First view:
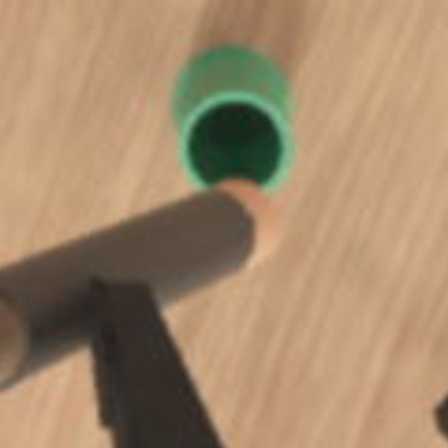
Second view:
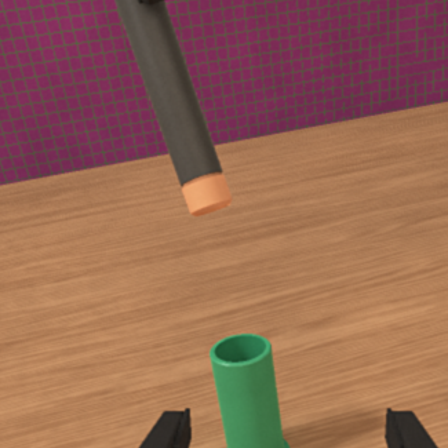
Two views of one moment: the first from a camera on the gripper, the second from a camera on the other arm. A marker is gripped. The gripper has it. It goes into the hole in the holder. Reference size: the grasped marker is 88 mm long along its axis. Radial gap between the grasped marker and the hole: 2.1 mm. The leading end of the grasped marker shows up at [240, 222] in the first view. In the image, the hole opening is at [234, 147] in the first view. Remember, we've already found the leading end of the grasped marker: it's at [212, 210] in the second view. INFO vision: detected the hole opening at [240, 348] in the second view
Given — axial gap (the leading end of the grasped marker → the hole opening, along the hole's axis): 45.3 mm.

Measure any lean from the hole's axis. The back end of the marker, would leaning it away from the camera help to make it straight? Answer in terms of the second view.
No
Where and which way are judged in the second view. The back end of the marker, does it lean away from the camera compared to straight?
Yes
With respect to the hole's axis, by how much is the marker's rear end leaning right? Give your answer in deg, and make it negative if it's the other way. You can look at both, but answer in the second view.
-10
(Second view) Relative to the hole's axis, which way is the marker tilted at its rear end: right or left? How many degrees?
10° left
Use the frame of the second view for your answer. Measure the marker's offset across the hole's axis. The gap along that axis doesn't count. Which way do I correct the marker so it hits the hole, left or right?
right
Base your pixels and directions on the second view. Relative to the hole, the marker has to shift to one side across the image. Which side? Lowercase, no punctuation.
right
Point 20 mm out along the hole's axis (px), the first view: [237, 172]
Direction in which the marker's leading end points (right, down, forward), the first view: [0.54, -0.21, 0.82]
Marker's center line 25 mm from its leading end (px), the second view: [180, 119]
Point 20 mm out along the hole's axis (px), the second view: [231, 291]
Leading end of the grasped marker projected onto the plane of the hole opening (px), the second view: [235, 350]
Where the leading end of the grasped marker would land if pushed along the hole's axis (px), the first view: [234, 157]
